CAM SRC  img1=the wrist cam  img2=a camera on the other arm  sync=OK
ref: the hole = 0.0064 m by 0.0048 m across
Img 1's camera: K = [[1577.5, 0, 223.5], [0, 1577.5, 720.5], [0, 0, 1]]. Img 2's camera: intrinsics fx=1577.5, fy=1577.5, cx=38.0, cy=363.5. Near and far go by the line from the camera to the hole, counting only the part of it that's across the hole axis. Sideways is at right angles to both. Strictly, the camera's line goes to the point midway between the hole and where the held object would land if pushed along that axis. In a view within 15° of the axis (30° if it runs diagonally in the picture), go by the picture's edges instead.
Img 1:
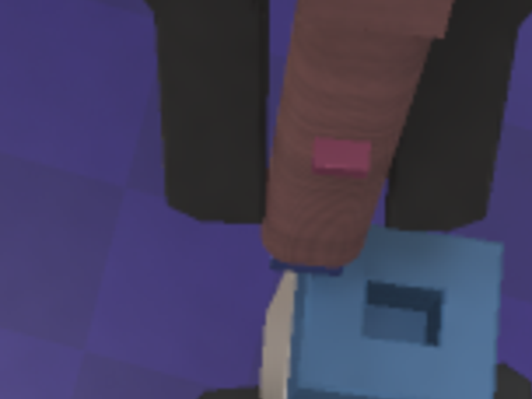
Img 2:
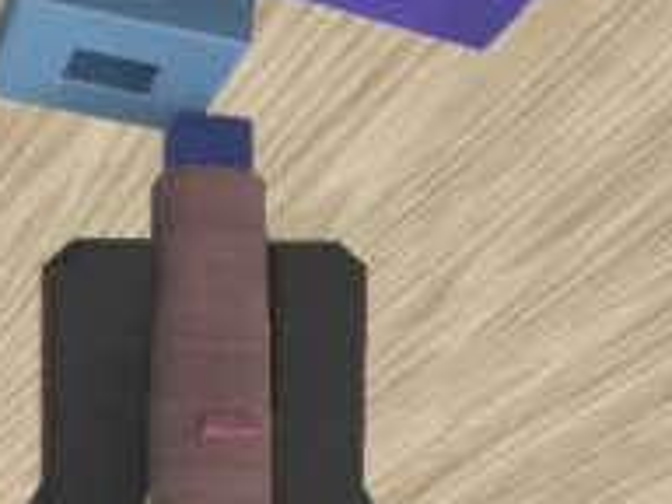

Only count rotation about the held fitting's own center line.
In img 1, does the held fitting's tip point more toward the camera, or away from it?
away

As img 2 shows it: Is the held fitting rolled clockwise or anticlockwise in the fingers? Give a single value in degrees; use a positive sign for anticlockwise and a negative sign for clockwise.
-1
